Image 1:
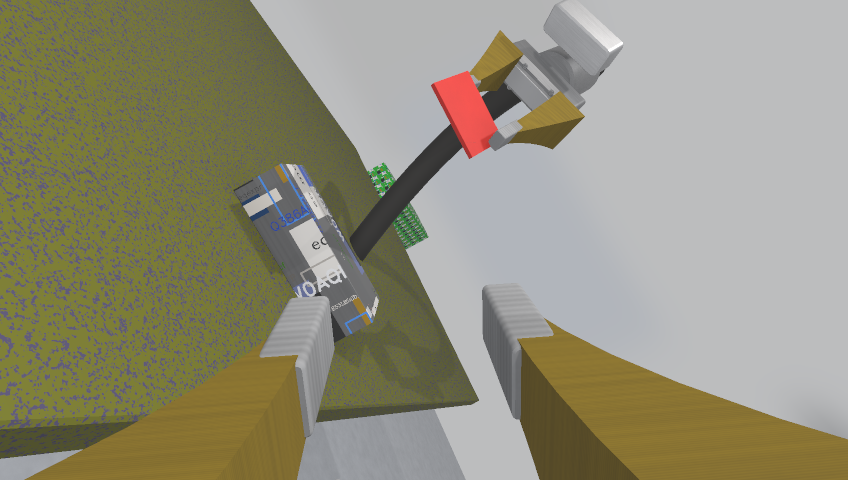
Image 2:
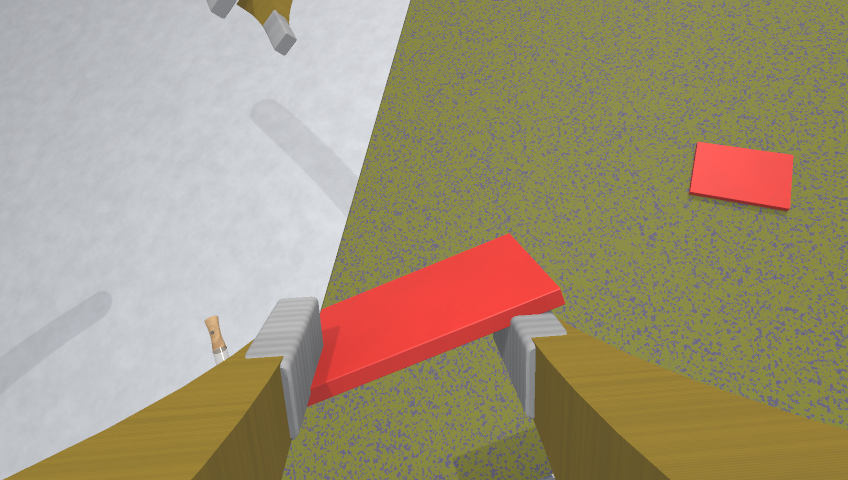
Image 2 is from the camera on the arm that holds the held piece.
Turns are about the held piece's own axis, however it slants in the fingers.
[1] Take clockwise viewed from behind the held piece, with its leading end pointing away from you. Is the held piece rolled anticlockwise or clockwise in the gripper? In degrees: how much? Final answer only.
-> anticlockwise, 19°
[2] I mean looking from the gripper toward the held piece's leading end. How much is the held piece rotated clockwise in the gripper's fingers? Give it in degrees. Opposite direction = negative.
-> -19
